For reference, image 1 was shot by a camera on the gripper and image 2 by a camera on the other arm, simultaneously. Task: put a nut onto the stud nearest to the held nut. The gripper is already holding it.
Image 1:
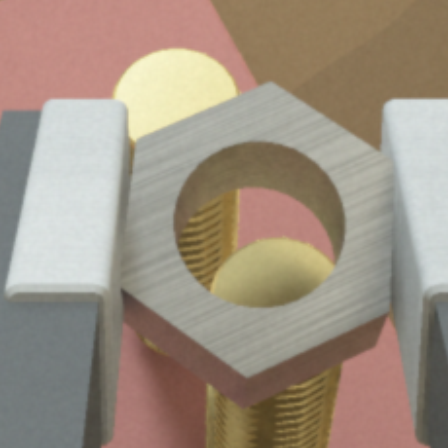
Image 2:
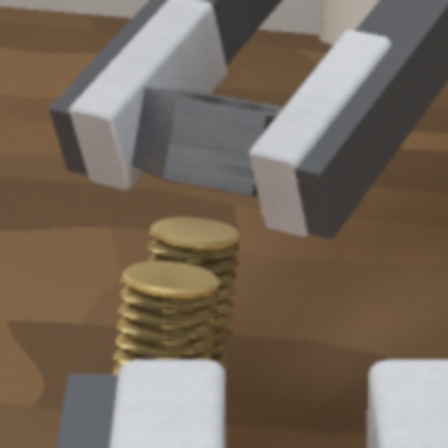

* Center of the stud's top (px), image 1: [280, 300]
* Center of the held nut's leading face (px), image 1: [254, 264]
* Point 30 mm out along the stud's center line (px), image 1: [292, 162]
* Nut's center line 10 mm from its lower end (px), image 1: [258, 234]
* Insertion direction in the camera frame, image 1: [0.00, 0.63, 0.78]
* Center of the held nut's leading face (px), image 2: [215, 181]
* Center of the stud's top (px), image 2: [195, 229]
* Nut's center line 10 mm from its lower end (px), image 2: [226, 123]
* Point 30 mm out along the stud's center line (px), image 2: [211, 57]
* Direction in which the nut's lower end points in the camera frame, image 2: [-0.17, 0.98, 0.08]
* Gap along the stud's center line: 9 mm
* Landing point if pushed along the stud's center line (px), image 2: [210, 233]
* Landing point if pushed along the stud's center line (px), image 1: [252, 301]
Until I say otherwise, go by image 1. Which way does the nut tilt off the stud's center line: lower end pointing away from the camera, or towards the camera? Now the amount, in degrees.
Away, 9°
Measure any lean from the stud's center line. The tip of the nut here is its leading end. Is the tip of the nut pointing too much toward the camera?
No
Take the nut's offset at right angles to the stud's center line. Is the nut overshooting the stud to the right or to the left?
left
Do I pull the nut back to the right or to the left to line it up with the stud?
right
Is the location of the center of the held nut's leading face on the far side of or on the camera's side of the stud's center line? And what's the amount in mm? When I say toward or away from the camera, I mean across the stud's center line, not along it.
0 mm
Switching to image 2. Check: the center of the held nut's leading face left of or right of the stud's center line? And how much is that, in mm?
Right, 3 mm
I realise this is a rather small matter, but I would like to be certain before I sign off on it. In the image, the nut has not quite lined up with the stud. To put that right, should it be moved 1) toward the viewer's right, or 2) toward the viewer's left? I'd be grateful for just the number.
2
